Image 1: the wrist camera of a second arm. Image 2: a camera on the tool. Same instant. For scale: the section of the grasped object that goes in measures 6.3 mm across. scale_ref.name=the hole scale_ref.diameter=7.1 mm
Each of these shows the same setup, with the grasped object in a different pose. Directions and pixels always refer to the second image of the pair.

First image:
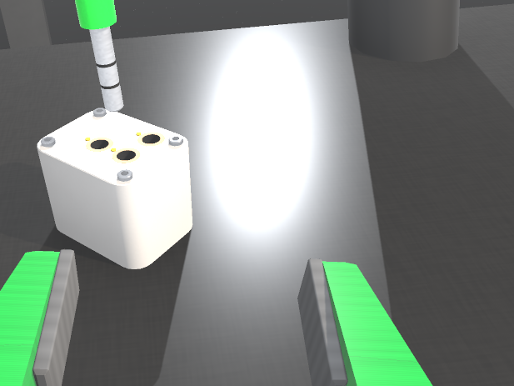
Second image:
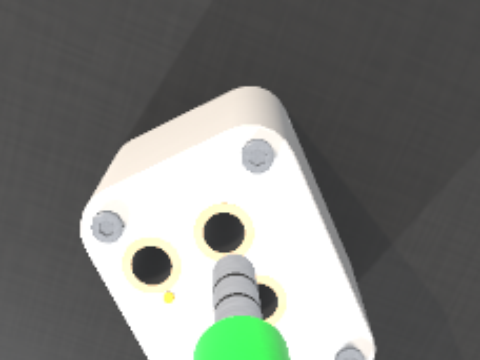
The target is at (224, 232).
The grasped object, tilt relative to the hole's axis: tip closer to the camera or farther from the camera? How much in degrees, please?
0°

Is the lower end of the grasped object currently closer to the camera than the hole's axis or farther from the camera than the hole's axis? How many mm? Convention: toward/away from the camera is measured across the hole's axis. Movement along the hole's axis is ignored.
Closer, 0.2 mm

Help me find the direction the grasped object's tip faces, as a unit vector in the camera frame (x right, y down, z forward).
[-0.03, -0.48, 0.88]

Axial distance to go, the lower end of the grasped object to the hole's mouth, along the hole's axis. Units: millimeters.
19.3 mm

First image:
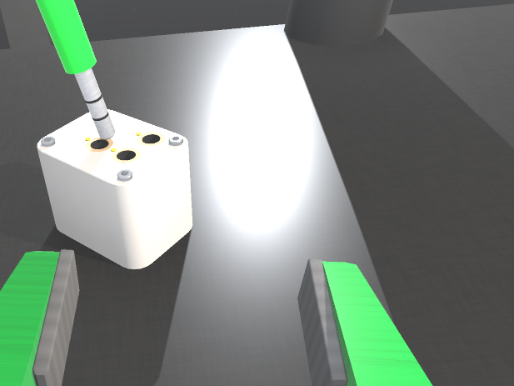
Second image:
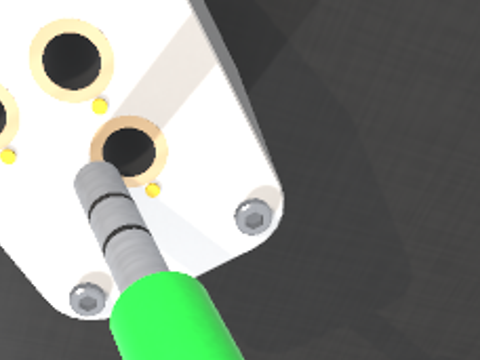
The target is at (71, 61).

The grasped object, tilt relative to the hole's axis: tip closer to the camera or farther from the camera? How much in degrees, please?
Closer, 1°

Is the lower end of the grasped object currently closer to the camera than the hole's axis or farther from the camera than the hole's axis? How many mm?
Farther, 15.4 mm

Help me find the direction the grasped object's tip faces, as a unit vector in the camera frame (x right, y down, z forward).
[-0.34, -0.67, 0.66]

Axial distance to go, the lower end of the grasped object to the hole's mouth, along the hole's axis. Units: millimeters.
0.8 mm

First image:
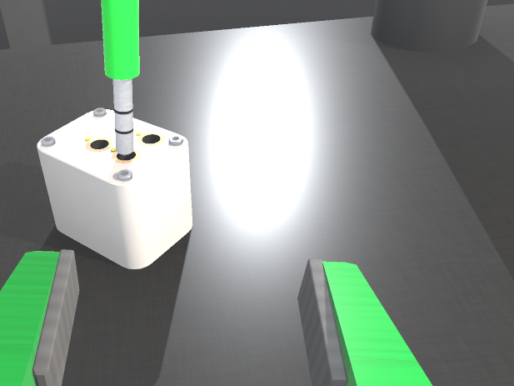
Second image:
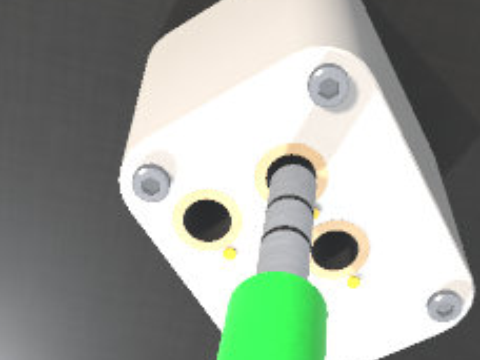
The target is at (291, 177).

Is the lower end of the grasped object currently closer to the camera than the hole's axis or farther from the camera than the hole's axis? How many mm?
0.0 mm

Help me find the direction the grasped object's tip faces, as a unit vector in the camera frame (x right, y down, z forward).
[0.11, -0.68, 0.73]

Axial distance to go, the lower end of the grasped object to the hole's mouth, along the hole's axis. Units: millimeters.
1.5 mm

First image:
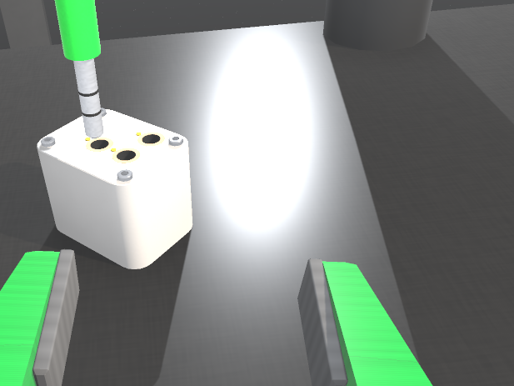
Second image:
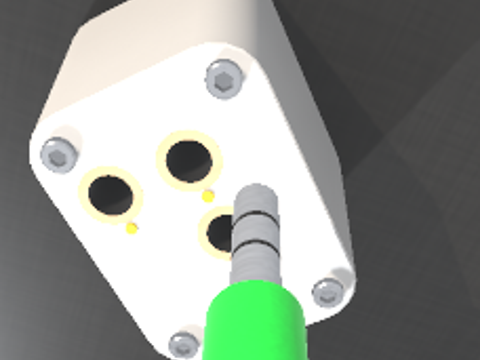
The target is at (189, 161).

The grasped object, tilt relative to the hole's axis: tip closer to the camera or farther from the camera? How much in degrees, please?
Farther, 3°

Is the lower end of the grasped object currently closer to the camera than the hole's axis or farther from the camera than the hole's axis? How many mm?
Closer, 0.8 mm

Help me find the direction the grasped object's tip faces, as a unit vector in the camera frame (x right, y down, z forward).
[0.02, -0.64, 0.77]

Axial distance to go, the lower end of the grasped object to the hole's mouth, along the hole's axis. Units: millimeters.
11.7 mm

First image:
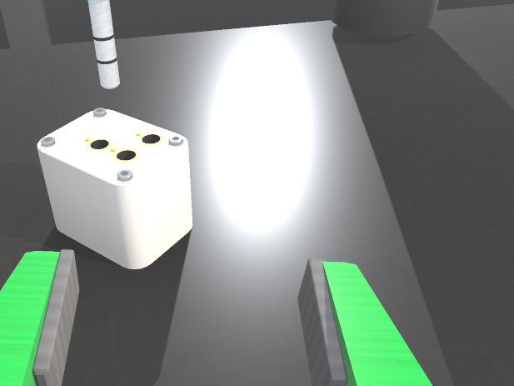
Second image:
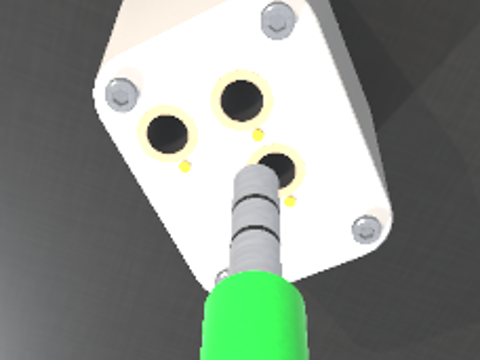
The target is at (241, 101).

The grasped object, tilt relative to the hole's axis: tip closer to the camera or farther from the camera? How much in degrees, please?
0°

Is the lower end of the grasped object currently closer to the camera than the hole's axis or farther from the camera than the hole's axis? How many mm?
Closer, 0.9 mm

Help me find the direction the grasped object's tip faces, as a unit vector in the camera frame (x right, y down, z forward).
[0.02, -0.68, 0.73]

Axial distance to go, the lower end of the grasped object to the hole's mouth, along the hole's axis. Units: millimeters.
28.1 mm
